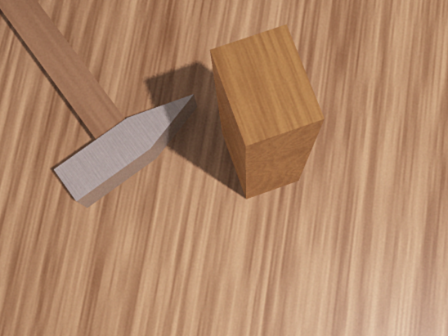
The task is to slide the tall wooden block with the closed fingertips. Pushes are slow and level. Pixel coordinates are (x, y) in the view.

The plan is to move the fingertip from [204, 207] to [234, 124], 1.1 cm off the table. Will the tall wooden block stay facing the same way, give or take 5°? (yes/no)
no

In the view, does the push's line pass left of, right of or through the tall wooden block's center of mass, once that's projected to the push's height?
Left of it

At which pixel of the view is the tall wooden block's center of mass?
[262, 127]

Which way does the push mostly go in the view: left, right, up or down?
up
